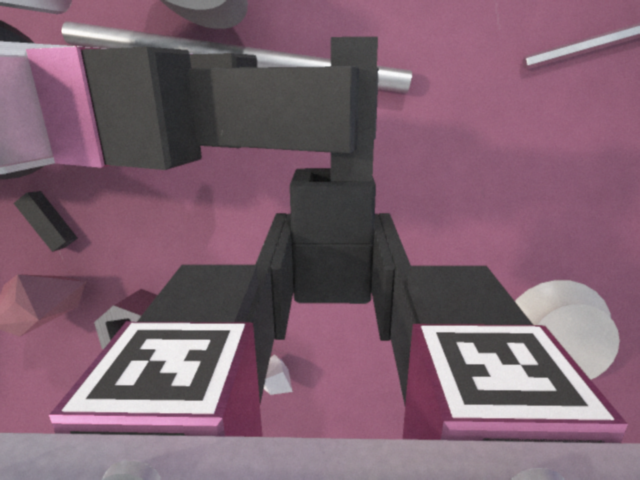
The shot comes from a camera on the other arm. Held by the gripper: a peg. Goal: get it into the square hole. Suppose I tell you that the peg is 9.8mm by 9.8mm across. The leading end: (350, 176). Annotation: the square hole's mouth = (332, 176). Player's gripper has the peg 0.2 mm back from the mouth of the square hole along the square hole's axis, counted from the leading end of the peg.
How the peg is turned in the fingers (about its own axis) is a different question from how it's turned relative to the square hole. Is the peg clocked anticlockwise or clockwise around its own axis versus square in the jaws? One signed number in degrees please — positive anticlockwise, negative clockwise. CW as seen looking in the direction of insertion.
+20.6
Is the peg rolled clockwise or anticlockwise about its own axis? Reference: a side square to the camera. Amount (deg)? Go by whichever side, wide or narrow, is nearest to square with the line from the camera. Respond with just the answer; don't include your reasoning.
Anticlockwise, 3.3°
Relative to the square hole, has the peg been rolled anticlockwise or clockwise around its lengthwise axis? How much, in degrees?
Anticlockwise, 0.7°
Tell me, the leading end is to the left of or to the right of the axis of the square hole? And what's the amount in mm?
Right, 4.4 mm
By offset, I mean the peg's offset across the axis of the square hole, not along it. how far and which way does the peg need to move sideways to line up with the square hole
4.4 mm left
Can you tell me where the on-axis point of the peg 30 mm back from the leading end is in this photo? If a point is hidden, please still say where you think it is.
(353, 42)
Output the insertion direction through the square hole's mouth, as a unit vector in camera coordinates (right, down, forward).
[0.01, 0.93, 0.37]
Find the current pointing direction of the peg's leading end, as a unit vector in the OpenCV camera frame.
[0.01, 0.93, 0.38]
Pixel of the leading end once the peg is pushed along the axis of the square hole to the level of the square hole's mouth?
(350, 177)
